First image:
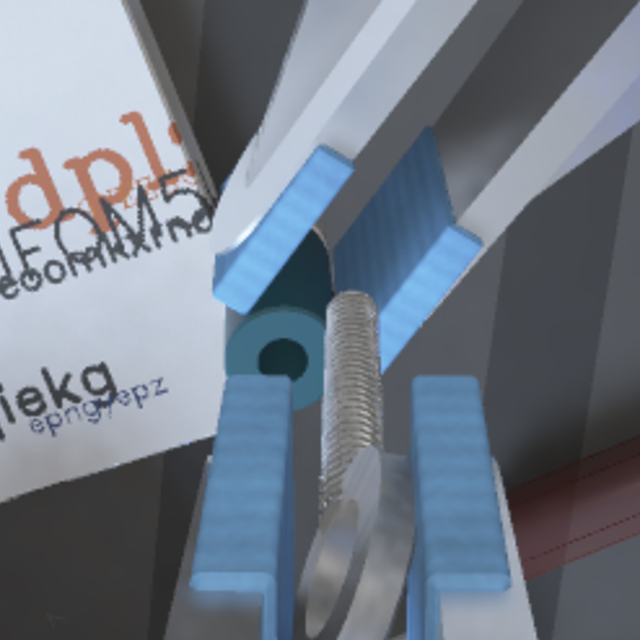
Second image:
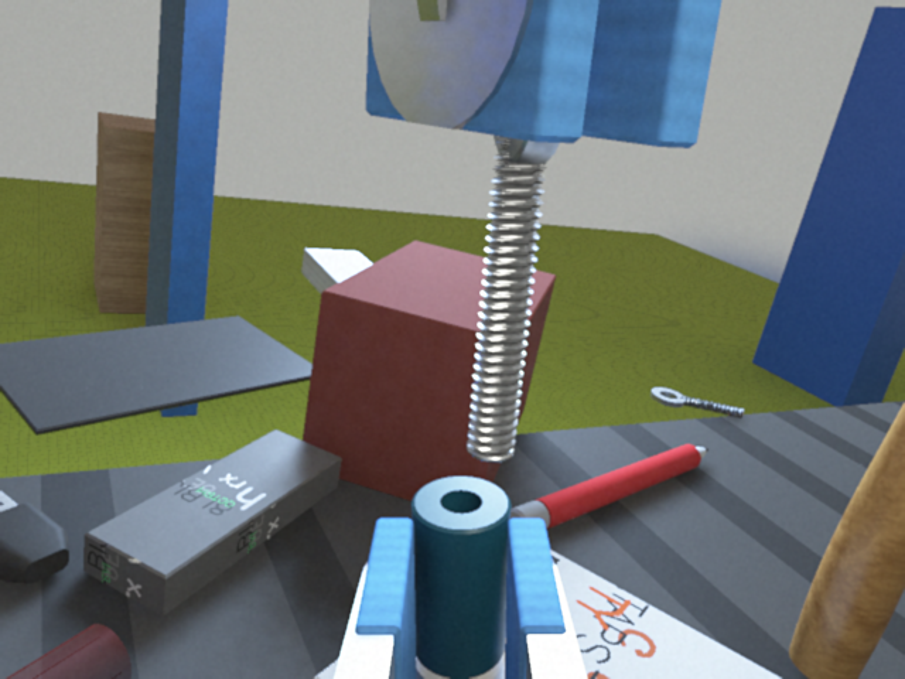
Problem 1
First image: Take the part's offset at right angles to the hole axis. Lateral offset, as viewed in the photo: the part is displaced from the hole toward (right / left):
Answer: Right
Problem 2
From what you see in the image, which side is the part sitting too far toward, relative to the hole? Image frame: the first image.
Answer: The right
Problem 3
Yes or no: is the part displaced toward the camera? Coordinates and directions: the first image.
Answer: Yes
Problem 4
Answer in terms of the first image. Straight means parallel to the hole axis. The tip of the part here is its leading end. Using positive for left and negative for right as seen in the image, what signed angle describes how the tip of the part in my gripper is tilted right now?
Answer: -4°
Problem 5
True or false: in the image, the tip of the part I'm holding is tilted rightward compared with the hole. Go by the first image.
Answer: True
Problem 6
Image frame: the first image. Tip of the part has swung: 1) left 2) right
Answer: 2
